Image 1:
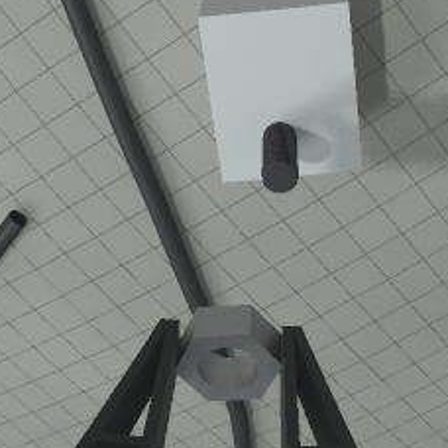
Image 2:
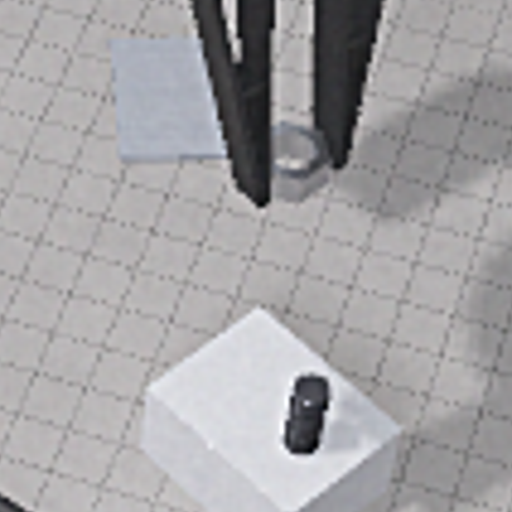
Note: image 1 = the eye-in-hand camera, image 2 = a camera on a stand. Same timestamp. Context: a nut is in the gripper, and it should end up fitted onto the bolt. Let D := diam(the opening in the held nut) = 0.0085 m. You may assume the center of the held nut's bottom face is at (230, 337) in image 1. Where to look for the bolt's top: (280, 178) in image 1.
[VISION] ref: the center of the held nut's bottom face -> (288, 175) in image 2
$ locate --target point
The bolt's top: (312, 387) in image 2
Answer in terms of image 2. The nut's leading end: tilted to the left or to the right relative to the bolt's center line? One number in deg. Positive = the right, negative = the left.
0

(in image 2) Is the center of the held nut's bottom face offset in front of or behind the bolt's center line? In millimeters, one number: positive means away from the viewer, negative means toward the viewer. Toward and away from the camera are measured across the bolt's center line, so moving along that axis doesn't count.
+1

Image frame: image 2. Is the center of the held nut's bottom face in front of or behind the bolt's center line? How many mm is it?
Behind, 1 mm

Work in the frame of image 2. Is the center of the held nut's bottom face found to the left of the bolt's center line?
Yes

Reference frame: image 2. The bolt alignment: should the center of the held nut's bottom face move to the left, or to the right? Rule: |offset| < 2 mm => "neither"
Right
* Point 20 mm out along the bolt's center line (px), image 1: (280, 232)
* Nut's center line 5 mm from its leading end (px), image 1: (228, 360)
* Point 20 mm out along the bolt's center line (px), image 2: (324, 328)
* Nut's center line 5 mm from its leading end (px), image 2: (291, 157)
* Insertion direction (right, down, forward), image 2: [0.02, 0.55, 0.84]
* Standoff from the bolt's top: 61 mm
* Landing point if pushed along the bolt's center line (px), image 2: (254, 372)
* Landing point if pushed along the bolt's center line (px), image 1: (244, 139)

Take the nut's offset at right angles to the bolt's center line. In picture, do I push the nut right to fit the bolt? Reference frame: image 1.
Yes

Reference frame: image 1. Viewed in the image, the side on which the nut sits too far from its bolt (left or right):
Left
